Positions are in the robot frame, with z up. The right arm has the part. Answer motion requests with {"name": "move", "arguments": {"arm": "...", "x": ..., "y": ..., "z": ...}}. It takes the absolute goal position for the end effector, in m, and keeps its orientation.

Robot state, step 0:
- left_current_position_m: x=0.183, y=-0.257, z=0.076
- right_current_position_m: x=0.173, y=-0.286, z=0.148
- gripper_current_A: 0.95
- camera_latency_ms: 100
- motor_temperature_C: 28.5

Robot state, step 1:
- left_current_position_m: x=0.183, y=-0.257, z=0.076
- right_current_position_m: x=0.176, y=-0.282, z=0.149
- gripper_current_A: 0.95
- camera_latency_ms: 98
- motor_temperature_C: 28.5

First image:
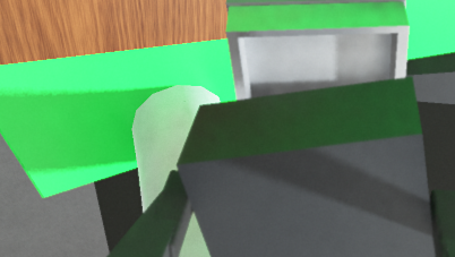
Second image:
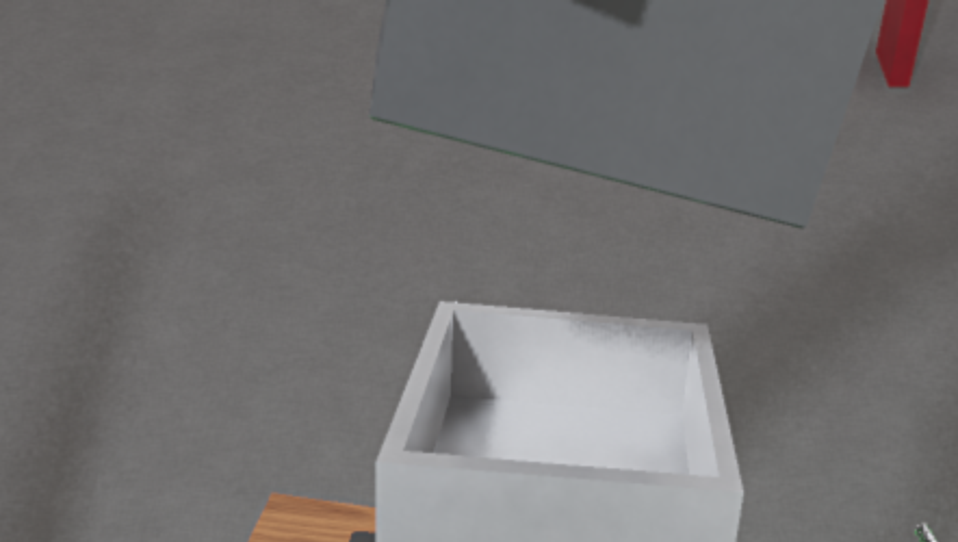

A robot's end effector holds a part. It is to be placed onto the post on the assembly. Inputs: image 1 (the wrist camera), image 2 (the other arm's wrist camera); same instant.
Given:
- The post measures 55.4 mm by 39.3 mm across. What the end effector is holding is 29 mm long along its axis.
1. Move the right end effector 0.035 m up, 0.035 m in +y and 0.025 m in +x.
{"name": "move", "arguments": {"arm": "right", "x": 0.201, "y": -0.247, "z": 0.184}}
